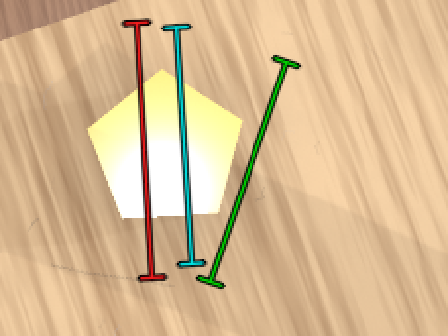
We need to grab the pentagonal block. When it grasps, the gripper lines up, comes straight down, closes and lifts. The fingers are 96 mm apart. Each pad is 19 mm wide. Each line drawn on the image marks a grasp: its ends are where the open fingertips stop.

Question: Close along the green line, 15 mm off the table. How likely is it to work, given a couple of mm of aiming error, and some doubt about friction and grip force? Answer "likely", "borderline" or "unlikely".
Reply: unlikely
